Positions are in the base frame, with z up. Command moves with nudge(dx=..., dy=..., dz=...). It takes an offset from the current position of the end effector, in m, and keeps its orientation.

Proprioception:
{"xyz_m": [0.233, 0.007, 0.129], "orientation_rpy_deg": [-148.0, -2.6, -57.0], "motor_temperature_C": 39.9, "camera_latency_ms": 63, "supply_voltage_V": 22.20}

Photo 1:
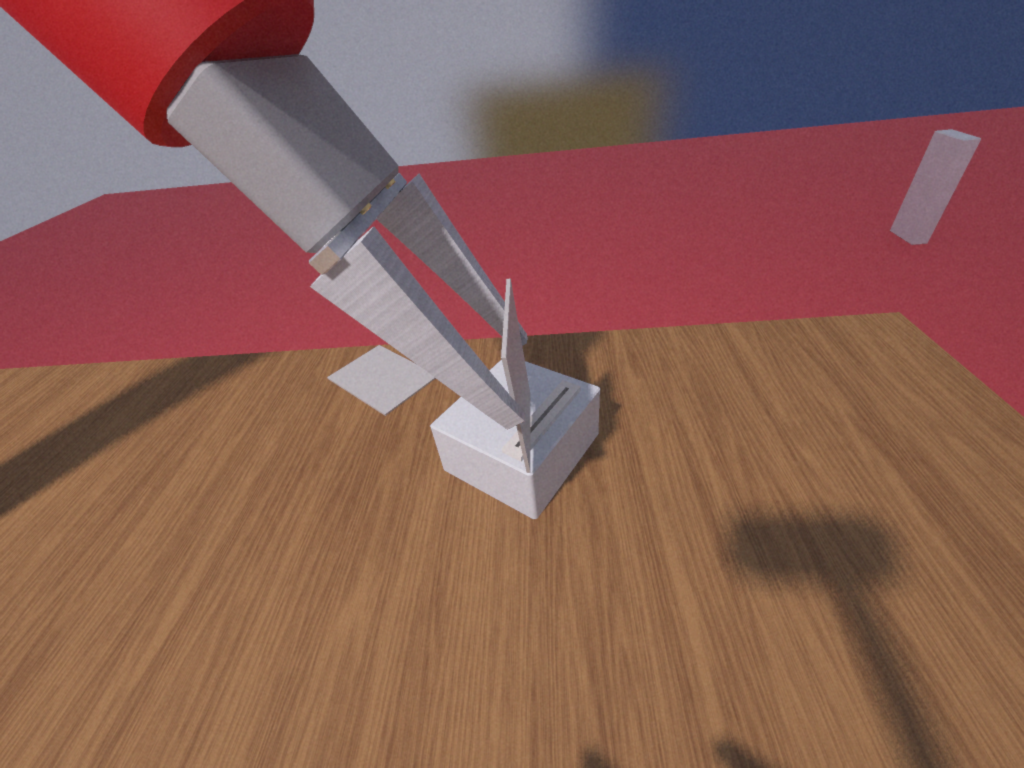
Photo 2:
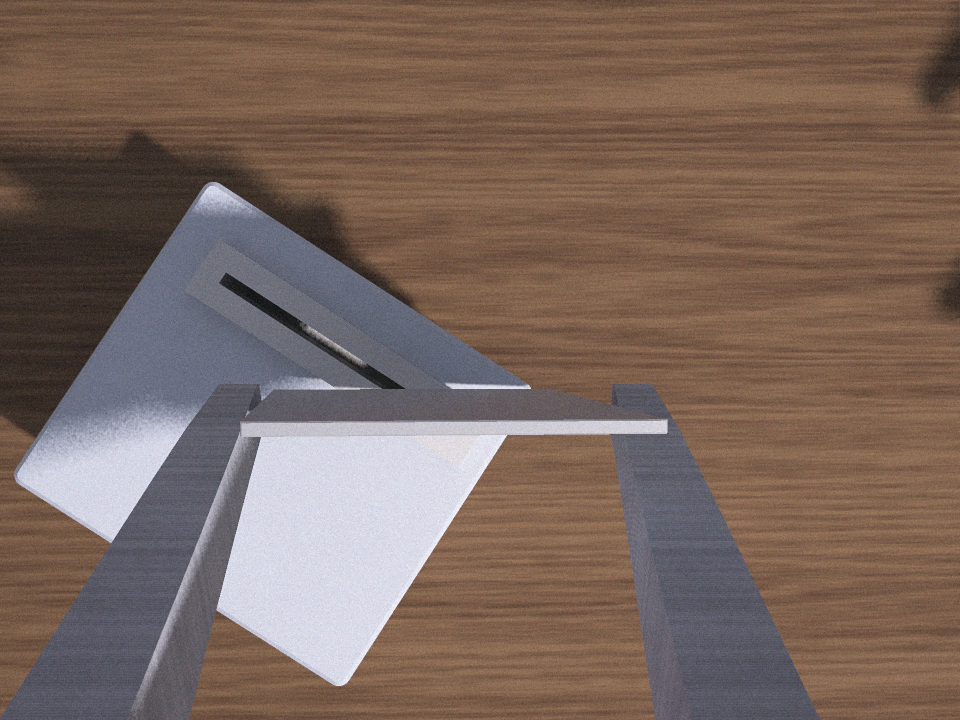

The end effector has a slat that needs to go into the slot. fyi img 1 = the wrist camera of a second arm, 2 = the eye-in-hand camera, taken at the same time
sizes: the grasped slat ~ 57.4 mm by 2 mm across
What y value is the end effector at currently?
0.007 m
